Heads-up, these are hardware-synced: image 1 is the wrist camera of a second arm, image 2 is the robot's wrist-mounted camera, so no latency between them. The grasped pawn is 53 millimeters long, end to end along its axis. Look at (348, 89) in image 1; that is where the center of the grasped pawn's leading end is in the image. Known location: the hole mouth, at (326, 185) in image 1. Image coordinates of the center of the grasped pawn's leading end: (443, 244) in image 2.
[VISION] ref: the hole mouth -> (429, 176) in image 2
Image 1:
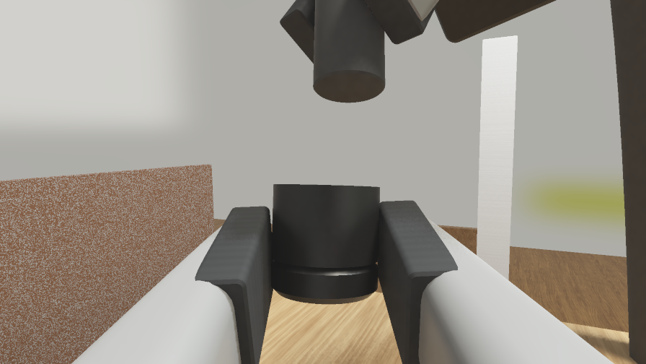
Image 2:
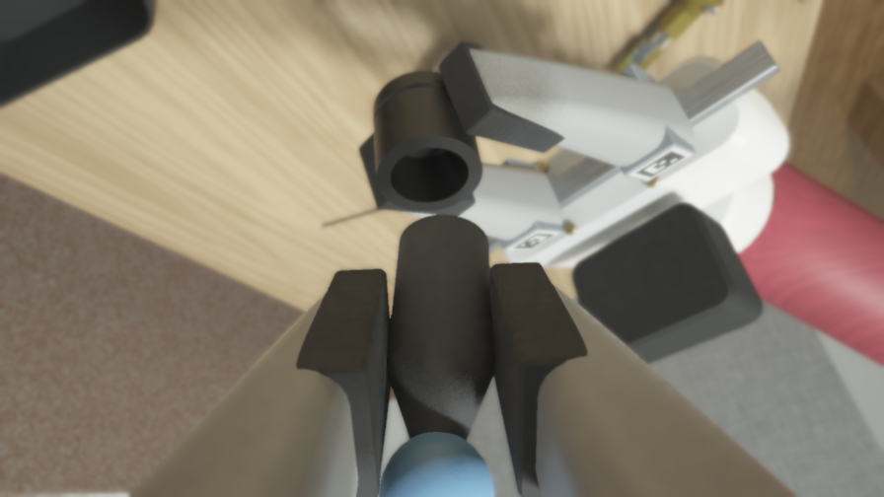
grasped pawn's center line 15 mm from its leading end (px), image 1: (349, 33)
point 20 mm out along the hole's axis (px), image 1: (328, 99)
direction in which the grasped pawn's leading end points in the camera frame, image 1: [-0.02, 0.98, -0.20]
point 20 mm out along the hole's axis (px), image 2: (439, 247)
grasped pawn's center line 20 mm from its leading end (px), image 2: (441, 333)
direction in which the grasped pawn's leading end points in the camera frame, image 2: [0.02, -0.75, 0.66]
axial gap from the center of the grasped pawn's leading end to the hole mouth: 23.5 mm
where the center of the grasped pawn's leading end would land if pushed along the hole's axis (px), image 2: (431, 158)
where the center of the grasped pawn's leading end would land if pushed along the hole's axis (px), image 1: (346, 186)
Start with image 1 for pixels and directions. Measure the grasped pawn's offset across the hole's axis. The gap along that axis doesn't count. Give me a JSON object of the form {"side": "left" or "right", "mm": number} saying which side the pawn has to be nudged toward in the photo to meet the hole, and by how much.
{"side": "left", "mm": 4.7}
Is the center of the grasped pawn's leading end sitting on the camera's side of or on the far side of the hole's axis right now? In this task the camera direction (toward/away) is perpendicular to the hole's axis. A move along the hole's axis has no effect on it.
far side
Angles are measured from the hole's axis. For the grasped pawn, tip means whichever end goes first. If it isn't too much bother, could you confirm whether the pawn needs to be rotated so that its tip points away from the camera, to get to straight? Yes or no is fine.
Yes
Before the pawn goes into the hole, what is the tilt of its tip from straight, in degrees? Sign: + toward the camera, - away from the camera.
+10°
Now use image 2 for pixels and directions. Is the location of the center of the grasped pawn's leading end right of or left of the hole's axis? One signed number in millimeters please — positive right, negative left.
1.0
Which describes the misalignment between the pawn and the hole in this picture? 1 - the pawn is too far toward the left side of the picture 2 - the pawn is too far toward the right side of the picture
2
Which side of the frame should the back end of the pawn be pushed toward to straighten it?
Right
